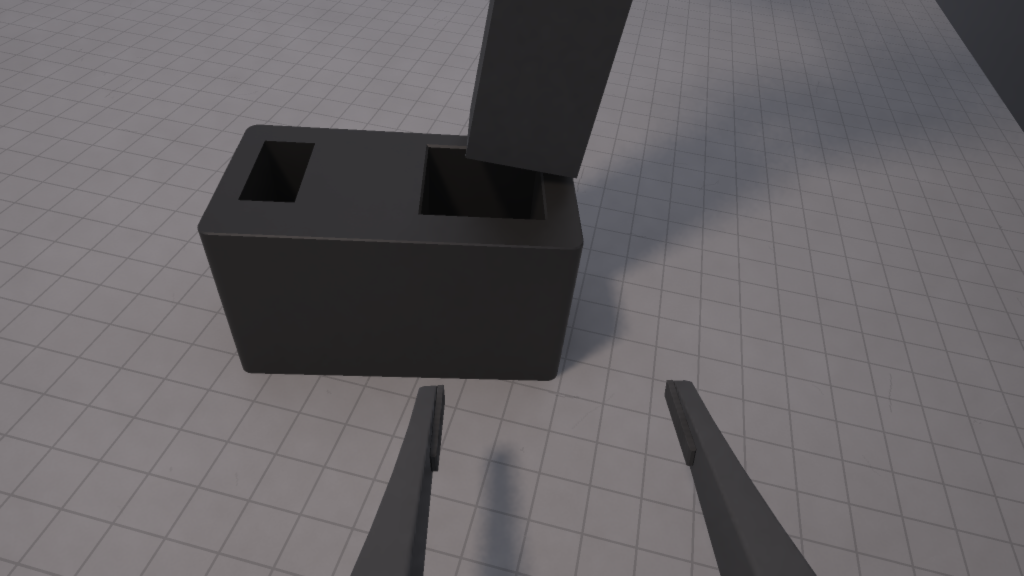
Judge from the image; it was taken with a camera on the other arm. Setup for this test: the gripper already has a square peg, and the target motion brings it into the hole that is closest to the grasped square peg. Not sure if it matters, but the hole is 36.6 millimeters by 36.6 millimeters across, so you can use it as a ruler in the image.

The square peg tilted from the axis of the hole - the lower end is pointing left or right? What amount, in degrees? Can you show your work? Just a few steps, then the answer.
Lower end at (520, 141)
30 mm back along its center line: (542, 51)
If it were straight, that would be at (529, 52)
The difference has a component of 12.9 px right
At about 3.37 px/mm, that's 12.9 / 3.37 = 3.8 mm
Its upper end leans asin(3.8 / 30) = 7° that way, so its lower end points left
=> Left, 7°
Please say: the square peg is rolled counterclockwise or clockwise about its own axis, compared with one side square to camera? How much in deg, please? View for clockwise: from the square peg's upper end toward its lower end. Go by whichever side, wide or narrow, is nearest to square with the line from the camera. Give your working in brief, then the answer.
Across its lower end, its midline runs from (467, 131) to (572, 151)
Square to the camera, that would run from (468, 128) to (572, 154)
So it's rolled about 7° counterclockwise
=> Counterclockwise, 7°
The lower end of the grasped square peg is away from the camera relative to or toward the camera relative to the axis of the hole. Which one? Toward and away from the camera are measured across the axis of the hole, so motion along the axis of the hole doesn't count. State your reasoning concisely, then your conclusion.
Lower end at (520, 141), hole at (483, 179)
Gap along the axis ≈ 4.6 mm
Pushed straight in, it lands at (519, 153)
Its miss has a component of 29.3 px away from the camera
Scale that way ≈ 1.74 px/mm
Offset = 29.3 / 1.74 = 16.8 mm
=> Away
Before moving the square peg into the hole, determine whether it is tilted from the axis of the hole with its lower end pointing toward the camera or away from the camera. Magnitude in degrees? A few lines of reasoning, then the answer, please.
If it were straight, the square peg would be seen about 59° from end-on
It's seen about 64° from end-on
Its upper end leans 64 - 59 = 5° away from the camera, so its lower end points toward the camera
=> Toward, 5°
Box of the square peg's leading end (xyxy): [465, 108, 576, 178]
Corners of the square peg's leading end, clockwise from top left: (470, 108), (568, 127), (576, 178), (465, 157)
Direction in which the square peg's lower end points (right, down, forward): [-0.21, 0.75, 0.62]
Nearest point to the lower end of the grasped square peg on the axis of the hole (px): (484, 167)
